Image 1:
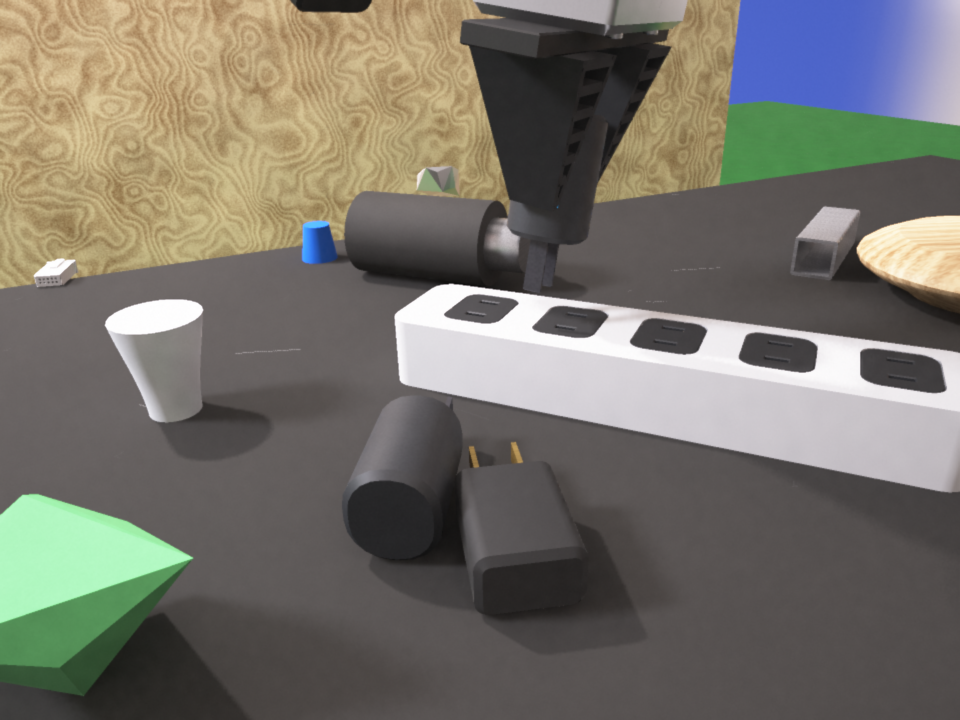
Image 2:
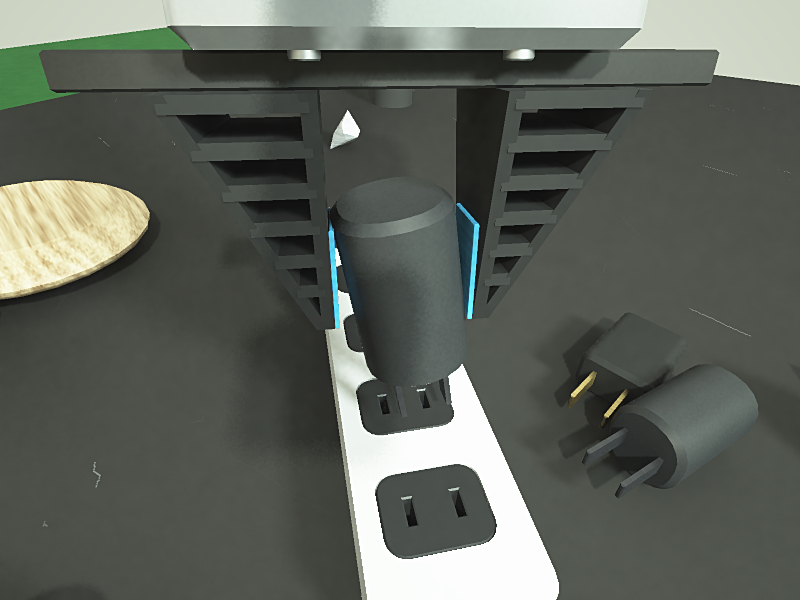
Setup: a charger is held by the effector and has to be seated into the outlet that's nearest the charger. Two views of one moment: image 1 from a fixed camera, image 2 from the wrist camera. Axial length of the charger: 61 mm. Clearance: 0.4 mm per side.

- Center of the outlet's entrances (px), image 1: (570,321)
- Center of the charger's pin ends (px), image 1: (537,288)
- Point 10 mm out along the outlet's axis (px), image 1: (571,295)
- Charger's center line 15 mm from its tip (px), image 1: (544,246)
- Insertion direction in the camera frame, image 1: [0.03, 0.90, 0.43]
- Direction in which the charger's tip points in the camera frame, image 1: [-0.13, 0.94, 0.33]
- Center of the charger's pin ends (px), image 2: (424,403)
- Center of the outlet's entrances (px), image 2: (404,401)
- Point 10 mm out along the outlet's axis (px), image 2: (405,378)
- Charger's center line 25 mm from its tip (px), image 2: (412,332)
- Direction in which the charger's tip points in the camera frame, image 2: [0.15, 0.82, 0.55]
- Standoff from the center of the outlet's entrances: 12 mm
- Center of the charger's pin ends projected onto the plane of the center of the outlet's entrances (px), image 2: (421,430)
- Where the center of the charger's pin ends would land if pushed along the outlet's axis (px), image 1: (537,319)
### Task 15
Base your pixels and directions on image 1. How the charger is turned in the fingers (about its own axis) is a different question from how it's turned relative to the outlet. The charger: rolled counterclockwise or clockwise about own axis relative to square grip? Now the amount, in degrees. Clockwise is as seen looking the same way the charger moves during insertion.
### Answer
5° counterclockwise
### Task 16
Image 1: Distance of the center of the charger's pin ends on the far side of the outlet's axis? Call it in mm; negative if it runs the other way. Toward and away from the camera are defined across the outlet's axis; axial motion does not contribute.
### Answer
1
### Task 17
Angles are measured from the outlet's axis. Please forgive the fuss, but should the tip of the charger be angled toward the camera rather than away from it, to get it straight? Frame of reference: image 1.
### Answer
No
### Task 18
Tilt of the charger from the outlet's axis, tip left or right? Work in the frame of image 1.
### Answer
Left
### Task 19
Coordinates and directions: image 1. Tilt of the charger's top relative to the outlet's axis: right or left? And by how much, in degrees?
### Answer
8° right
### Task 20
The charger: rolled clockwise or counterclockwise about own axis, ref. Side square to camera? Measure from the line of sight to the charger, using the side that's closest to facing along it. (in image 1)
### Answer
Clockwise
